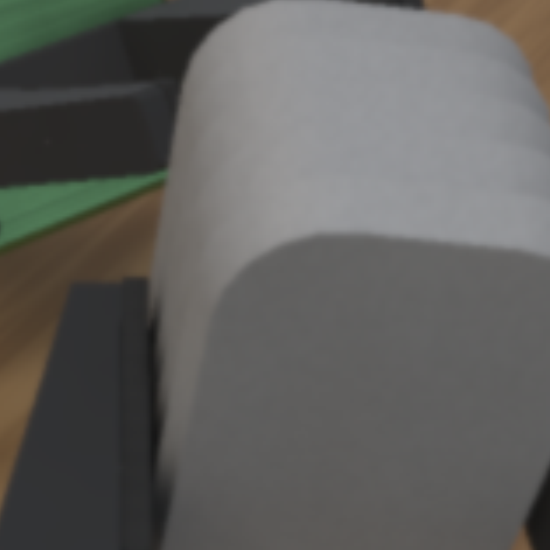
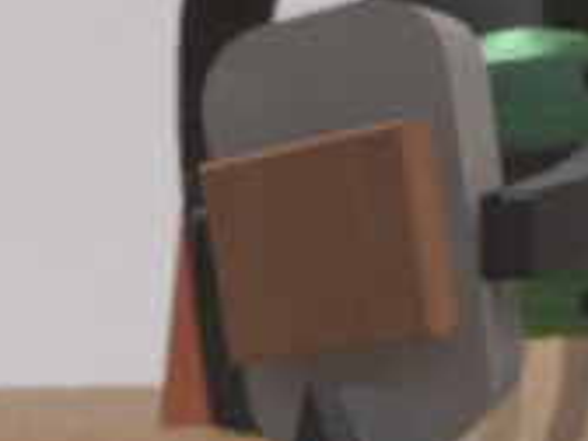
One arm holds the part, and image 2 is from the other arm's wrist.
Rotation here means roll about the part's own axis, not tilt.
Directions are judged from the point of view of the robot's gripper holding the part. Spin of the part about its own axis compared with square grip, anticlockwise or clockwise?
clockwise

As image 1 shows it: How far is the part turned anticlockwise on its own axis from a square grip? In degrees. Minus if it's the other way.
-7

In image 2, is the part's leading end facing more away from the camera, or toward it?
toward
